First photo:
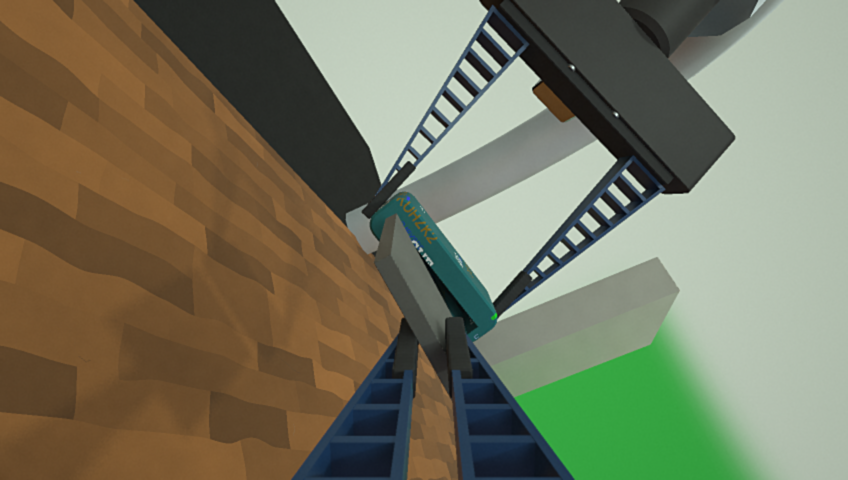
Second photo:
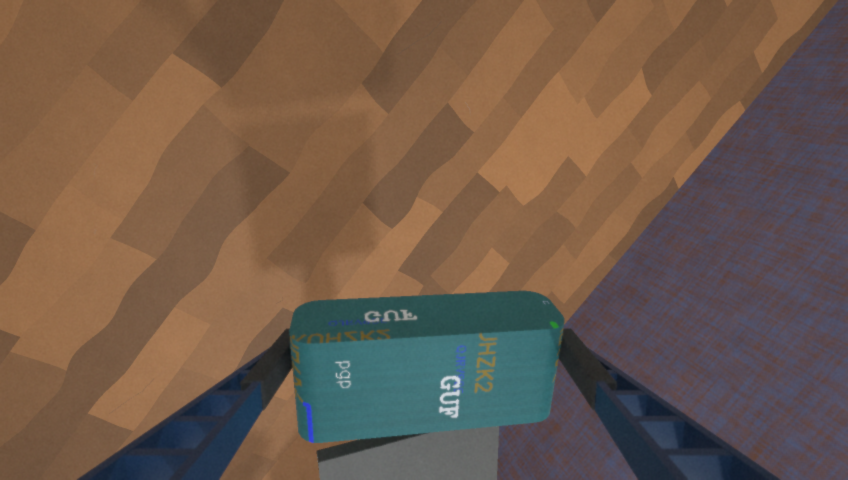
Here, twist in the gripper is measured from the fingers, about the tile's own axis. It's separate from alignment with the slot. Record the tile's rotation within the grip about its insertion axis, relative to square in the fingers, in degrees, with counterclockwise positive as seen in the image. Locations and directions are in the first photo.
+27°
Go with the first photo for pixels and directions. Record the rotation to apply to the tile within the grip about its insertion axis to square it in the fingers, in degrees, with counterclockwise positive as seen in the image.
-27°
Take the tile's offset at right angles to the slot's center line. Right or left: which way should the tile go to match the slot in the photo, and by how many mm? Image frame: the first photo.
Right, 3.7 mm
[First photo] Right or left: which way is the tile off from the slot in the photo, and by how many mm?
Left, 3.7 mm
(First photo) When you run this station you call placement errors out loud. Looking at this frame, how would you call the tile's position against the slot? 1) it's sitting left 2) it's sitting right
1
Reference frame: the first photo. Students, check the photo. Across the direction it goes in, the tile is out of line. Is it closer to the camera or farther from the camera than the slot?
Closer
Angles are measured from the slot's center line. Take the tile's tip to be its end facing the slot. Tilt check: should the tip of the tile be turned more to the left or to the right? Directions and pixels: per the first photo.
right
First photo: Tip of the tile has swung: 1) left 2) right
1
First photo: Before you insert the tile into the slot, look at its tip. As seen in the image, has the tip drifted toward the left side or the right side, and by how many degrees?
The left side, 3 degrees
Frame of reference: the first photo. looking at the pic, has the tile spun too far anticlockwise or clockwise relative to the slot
clockwise
